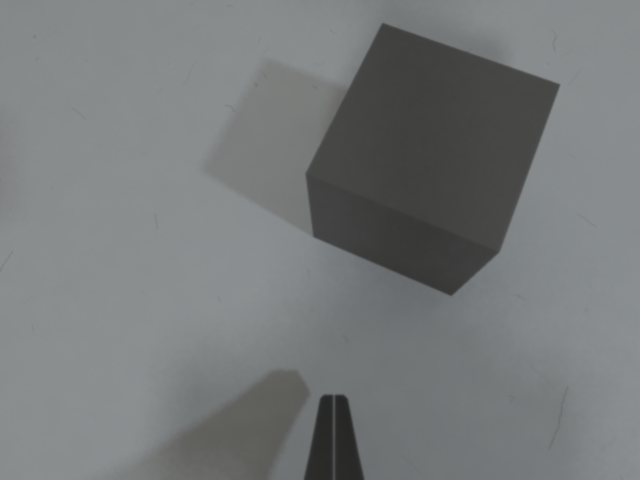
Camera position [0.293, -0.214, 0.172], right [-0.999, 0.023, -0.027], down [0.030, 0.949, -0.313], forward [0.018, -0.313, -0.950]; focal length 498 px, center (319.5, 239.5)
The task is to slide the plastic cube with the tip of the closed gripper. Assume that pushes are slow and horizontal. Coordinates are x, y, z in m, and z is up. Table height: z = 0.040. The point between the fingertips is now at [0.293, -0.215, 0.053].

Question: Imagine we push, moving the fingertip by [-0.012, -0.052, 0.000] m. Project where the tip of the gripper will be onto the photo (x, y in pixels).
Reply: [372, 188]

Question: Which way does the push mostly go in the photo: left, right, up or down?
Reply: up

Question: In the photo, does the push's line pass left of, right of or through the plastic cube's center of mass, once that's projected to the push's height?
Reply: Left of it

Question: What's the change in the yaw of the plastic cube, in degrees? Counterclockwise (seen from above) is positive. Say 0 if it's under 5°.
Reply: -20

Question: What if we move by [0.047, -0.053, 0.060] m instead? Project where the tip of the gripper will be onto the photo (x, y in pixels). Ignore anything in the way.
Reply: [3, 30]
